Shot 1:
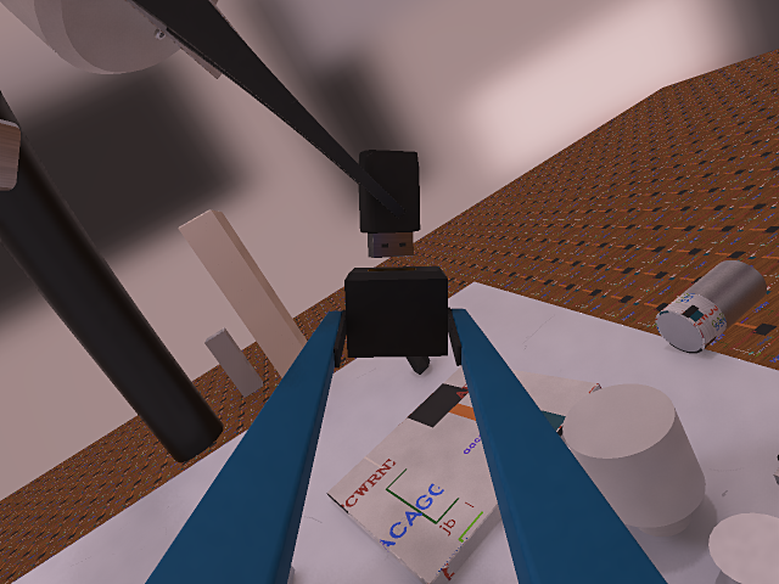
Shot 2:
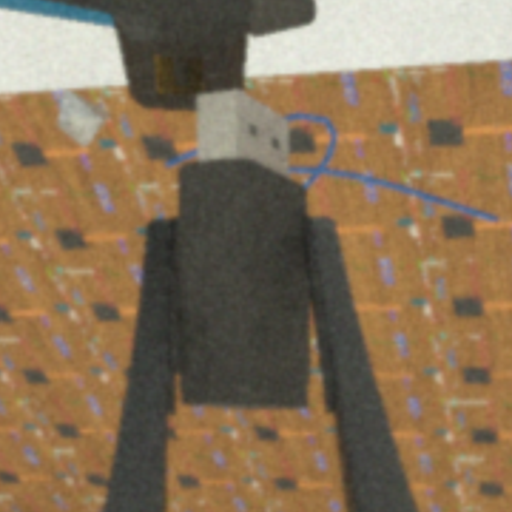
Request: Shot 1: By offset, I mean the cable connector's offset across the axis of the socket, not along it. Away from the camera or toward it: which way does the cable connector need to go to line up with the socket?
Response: toward

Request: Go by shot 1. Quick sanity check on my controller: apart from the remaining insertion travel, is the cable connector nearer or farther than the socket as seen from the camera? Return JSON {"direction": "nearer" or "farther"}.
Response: {"direction": "farther"}

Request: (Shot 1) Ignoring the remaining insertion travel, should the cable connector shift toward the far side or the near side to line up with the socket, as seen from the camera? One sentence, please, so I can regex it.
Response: It should shift toward the near side.

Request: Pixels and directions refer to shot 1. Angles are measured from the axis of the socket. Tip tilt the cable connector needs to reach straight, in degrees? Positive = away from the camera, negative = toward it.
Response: +3°

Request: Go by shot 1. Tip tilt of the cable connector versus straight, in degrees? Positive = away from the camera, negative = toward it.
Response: -3°
